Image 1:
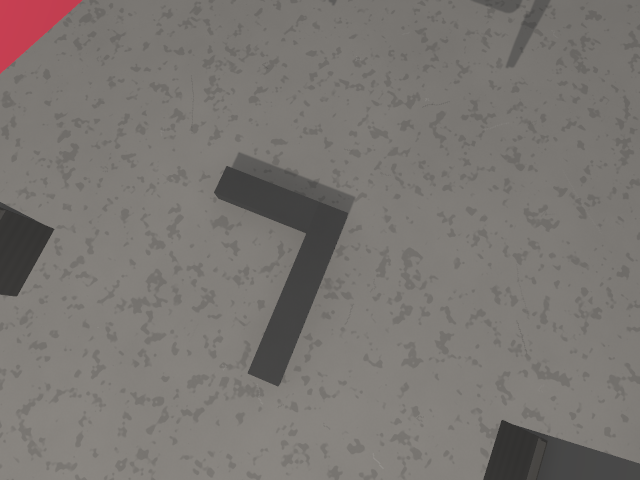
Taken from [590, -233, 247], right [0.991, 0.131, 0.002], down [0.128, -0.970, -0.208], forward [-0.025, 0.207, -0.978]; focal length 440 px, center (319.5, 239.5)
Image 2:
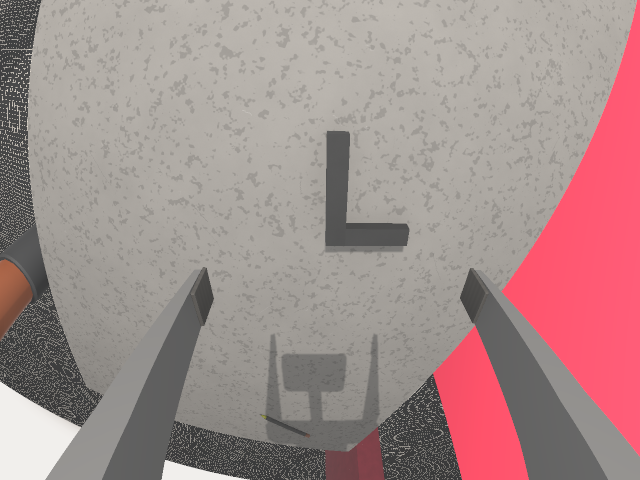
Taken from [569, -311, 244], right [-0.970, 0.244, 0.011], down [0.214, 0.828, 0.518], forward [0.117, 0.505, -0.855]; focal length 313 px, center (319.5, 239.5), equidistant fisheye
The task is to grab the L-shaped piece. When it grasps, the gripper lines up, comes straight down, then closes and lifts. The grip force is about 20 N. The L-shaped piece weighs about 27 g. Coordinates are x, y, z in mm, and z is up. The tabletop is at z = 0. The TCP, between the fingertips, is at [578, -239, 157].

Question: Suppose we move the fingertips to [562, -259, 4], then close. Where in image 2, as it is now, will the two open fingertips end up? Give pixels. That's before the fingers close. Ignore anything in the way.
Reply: [278, 131] and [402, 135]

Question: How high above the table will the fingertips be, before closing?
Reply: 4 mm

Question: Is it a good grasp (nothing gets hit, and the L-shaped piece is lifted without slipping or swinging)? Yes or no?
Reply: Yes

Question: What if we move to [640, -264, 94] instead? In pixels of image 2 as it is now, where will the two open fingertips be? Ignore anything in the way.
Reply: [135, 198] and [299, 195]

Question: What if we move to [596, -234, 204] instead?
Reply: [137, 399] and [458, 406]
